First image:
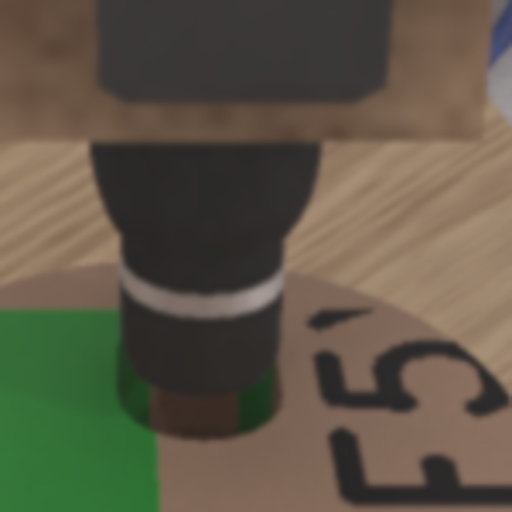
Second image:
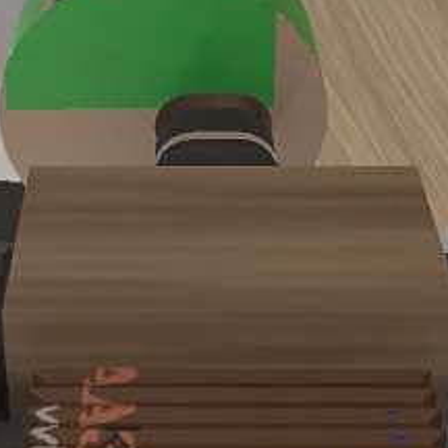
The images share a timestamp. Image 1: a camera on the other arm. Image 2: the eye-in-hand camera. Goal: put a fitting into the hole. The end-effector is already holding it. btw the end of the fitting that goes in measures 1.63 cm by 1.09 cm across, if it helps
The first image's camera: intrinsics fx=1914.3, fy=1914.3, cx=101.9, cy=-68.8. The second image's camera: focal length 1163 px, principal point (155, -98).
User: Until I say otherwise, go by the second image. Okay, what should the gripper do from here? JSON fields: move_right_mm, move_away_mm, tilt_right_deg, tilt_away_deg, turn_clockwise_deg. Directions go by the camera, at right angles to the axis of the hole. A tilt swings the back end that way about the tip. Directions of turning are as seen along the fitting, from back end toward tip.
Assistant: {"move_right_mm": 0.0, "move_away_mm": 0.0, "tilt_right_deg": 0, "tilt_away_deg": 0, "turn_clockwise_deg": 0}

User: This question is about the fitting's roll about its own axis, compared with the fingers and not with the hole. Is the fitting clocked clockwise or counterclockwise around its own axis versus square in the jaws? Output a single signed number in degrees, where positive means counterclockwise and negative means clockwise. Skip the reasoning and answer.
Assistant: 0
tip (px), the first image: (198, 338)
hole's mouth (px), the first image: (197, 371)
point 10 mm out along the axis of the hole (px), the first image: (200, 244)
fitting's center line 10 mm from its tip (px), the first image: (201, 209)
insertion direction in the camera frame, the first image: [0.00, 0.94, 0.33]
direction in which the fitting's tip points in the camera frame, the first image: [0.00, 0.94, 0.33]
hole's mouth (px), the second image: (213, 127)
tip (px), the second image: (214, 138)
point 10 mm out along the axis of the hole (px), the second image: (216, 169)
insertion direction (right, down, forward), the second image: [0.01, -0.39, 0.92]
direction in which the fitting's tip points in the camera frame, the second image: [0.01, -0.39, 0.92]
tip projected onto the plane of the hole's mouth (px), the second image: (213, 127)
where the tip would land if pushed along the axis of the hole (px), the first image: (197, 371)

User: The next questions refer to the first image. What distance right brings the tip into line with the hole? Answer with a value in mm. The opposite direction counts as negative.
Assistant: 0.0

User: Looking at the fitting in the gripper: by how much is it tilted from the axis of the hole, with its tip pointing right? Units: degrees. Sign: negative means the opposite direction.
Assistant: 0

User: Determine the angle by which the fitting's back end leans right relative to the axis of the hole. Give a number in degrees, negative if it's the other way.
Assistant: 0
